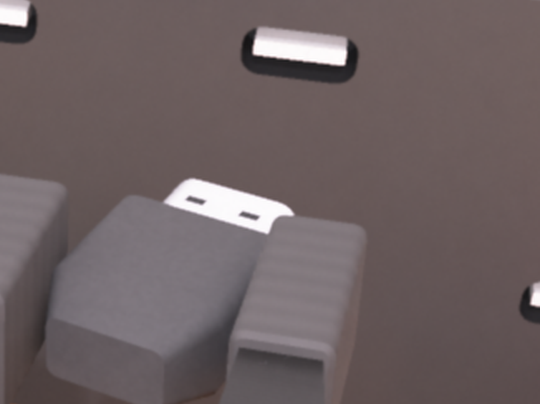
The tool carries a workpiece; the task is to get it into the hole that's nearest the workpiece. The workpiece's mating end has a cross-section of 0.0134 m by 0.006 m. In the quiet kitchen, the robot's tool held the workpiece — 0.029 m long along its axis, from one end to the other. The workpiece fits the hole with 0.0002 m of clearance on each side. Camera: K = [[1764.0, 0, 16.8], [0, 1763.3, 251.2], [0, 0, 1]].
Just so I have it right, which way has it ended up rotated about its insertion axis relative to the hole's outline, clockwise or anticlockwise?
Anticlockwise

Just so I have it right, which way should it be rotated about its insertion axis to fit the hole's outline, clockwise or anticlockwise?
Clockwise

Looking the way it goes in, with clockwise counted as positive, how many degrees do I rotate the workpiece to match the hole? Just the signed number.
+3

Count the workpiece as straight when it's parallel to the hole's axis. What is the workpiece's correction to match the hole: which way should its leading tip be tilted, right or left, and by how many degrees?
Left, 19 degrees

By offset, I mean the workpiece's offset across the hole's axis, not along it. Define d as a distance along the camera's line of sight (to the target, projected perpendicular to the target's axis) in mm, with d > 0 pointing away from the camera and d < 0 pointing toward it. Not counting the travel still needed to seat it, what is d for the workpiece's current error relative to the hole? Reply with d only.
1

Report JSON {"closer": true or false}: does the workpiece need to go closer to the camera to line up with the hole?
{"closer": true}

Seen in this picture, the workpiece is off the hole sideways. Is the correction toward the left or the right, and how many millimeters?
Toward the right, 4 mm

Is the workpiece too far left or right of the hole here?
left

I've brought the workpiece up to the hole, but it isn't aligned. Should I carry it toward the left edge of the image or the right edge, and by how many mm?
The right edge, 4 mm

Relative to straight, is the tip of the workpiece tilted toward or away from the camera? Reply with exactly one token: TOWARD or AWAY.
TOWARD

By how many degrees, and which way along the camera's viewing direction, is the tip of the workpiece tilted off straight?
2° toward the camera
